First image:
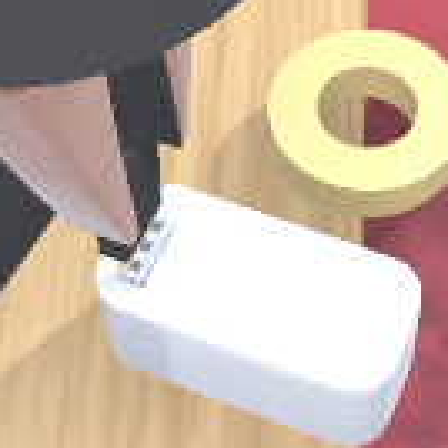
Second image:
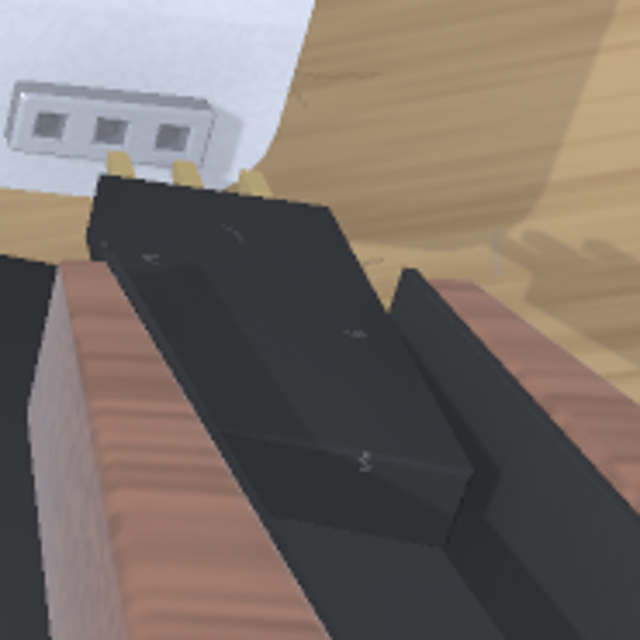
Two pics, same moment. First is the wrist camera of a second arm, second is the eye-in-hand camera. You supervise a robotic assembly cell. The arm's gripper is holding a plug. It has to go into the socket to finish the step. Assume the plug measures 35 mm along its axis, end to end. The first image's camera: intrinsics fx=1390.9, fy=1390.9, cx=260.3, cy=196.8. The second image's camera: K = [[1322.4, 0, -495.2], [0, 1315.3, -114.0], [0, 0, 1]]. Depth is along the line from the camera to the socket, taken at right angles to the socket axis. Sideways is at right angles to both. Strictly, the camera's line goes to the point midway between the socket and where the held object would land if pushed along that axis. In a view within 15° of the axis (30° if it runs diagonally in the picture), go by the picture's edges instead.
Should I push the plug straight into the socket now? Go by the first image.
No. Tilt the plug's tail end 4° to the left and 5° nearer to the camera, pivoting on its tip. Shift the plug 2.7 mm to the right and 3.6 mm further from the camera. Then slide it straight in.
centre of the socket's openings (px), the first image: (145, 245)
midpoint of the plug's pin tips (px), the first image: (133, 251)
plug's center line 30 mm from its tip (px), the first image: (124, 155)
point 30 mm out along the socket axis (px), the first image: (130, 162)
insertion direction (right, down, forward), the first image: [0.02, 0.54, 0.84]
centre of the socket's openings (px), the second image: (112, 134)
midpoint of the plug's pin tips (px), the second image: (182, 168)
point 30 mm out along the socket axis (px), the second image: (240, 378)
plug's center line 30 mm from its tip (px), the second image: (284, 428)
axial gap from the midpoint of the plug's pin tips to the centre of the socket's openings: 4.2 mm
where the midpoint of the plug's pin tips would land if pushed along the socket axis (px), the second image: (166, 141)
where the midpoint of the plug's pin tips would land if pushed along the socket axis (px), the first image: (135, 262)
